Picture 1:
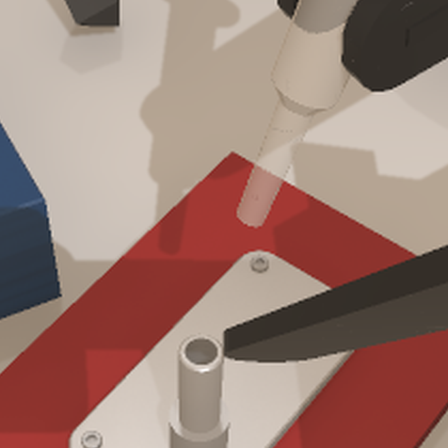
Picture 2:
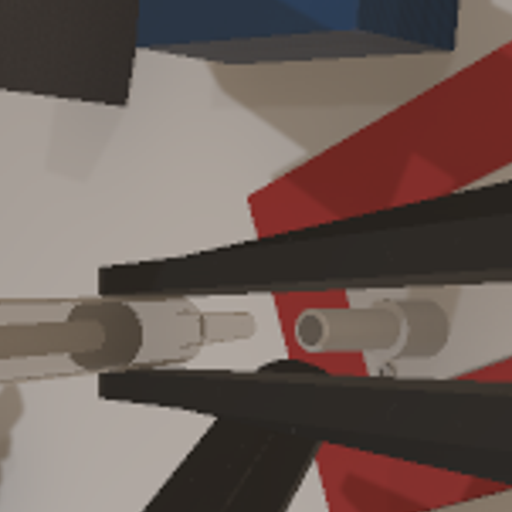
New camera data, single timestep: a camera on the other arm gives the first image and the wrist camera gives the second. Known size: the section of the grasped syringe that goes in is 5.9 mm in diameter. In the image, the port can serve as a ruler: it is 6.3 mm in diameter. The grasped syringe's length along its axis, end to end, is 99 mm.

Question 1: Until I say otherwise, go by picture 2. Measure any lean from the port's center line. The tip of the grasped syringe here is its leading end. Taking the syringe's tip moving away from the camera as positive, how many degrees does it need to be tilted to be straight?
-19°
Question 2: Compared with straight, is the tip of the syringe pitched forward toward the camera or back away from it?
The tip is pitched back away from the camera.
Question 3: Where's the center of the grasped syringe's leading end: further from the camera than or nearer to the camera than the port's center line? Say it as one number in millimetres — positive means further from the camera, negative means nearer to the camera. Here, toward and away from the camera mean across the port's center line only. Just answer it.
-10
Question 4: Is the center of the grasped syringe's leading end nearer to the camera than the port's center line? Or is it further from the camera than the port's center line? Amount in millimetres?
10 mm nearer
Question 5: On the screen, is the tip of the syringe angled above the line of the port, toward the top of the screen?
Yes
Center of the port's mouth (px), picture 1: (201, 351)
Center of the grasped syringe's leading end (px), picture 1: (250, 217)
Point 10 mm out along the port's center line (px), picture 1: (202, 319)
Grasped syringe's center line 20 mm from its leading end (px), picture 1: (293, 114)
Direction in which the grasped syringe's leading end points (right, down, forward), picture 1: [-0.31, 0.59, 0.74]
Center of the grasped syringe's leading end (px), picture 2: (243, 325)
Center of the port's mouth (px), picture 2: (310, 330)
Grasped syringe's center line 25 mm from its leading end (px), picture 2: (175, 329)
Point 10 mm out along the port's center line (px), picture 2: (275, 331)
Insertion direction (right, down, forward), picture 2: [0.78, 0.01, 0.63]
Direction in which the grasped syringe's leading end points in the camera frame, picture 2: [0.54, -0.01, 0.84]
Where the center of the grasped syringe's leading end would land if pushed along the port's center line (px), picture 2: (350, 323)
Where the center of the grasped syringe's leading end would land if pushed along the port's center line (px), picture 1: (241, 323)
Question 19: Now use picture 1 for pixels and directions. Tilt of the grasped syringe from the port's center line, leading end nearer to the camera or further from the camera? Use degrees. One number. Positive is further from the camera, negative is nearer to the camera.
-11
